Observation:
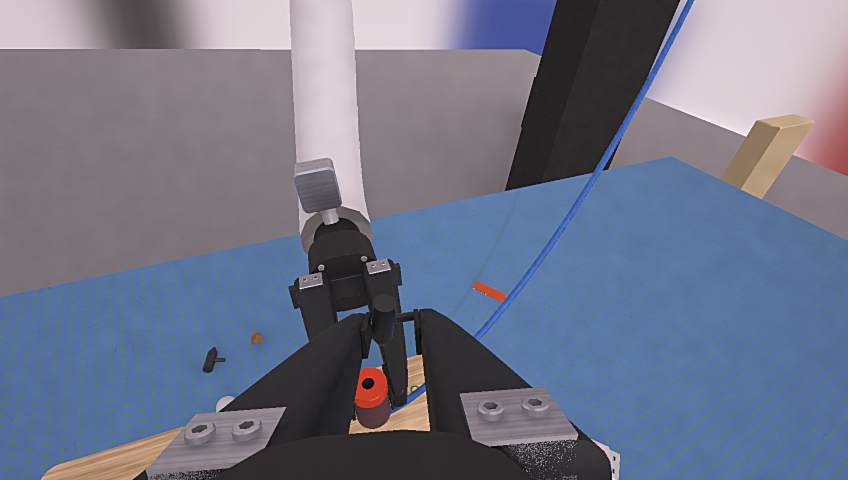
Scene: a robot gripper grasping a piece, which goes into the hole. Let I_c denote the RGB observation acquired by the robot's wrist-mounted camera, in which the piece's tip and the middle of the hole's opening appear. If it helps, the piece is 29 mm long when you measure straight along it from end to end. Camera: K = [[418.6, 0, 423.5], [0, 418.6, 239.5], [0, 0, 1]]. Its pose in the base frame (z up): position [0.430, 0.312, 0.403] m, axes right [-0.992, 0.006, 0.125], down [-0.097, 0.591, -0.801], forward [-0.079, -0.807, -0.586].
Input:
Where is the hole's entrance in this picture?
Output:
(368, 383)

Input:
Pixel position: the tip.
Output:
(381, 342)

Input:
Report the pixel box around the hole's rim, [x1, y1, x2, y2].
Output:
[361, 377, 374, 389]

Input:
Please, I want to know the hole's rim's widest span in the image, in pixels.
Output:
13

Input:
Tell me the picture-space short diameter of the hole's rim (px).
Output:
11

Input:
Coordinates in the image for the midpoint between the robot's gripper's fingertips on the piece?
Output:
(392, 322)

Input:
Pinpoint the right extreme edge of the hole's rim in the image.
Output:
(374, 382)

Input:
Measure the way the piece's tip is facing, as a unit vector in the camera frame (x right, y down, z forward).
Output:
[-0.12, 0.75, 0.65]

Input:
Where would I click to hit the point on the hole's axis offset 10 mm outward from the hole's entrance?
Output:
(366, 373)

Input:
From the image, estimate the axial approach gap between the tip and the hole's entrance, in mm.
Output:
42.1

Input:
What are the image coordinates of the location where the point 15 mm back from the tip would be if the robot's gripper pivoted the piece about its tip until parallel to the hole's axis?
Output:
(378, 322)

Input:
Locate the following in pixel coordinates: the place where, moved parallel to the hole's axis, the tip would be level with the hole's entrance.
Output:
(388, 389)

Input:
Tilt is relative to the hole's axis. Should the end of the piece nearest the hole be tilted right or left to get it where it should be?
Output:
right

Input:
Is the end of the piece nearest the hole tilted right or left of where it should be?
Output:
left

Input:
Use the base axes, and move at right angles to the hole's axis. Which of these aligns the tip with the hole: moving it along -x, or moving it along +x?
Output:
+x

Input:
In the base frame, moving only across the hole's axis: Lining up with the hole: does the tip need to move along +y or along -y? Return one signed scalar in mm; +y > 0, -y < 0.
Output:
-3.6

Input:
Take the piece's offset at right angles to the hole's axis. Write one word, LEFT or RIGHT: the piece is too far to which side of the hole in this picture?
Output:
RIGHT

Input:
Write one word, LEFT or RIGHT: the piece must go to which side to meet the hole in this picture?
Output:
LEFT

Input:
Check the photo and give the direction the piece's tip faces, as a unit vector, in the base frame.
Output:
[-0.01, -0.08, -1.00]

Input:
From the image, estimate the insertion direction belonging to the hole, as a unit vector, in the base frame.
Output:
[-0.14, -0.08, -0.99]

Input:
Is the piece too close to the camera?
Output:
Yes.

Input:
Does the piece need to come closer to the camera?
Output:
No.

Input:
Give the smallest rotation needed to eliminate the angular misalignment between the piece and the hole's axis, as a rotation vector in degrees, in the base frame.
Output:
[0, 8, -1]

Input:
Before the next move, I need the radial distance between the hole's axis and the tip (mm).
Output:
11.6
